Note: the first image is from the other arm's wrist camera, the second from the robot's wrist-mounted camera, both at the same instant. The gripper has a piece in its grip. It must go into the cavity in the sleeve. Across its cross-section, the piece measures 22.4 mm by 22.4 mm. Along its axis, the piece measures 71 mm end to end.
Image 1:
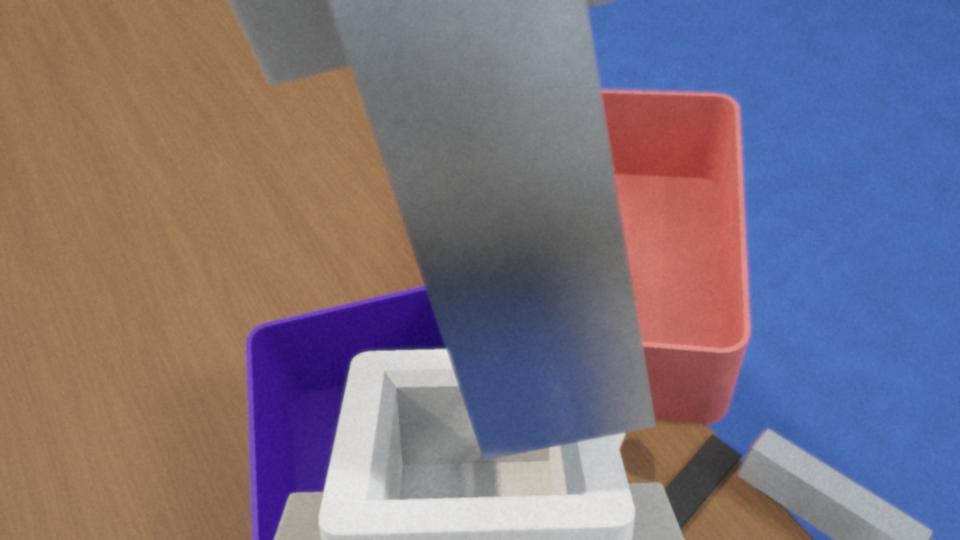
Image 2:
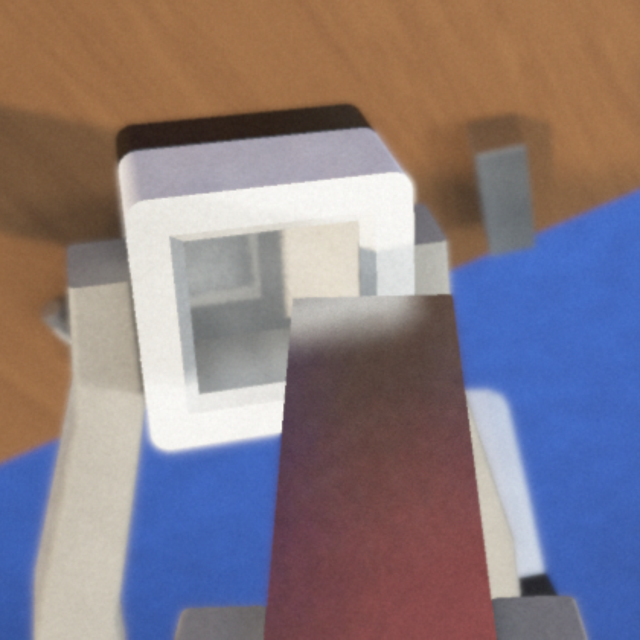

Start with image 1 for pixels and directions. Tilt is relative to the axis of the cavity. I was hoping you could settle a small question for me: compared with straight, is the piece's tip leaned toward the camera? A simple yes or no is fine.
No
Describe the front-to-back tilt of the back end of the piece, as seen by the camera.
Leaning toward the camera
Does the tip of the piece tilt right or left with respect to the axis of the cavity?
right
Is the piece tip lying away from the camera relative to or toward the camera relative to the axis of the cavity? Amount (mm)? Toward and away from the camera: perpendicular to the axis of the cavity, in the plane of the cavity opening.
3.3 mm toward
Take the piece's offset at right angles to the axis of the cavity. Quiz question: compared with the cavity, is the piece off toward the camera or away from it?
Toward it
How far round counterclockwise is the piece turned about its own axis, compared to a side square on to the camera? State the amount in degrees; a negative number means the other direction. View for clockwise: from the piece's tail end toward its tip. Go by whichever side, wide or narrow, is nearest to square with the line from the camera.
-3
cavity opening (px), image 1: (475, 426)
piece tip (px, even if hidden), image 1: (559, 388)
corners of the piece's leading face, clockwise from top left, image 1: (483, 355), (621, 326), (651, 427), (489, 459)
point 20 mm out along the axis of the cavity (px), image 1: (472, 311)
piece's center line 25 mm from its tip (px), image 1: (523, 239)
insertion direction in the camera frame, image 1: [0.01, 0.88, 0.47]
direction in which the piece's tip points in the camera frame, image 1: [0.23, 0.81, 0.54]
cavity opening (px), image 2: (280, 314)
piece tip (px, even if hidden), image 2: (374, 359)
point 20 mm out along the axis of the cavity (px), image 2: (304, 383)
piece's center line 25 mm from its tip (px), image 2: (376, 474)
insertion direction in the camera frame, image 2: [-0.26, -0.39, 0.88]
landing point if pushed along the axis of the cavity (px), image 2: (359, 327)
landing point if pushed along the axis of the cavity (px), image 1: (557, 442)
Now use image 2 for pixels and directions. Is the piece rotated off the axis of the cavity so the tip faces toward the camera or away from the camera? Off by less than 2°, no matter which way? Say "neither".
neither
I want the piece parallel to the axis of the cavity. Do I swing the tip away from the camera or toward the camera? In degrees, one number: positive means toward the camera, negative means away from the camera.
-1
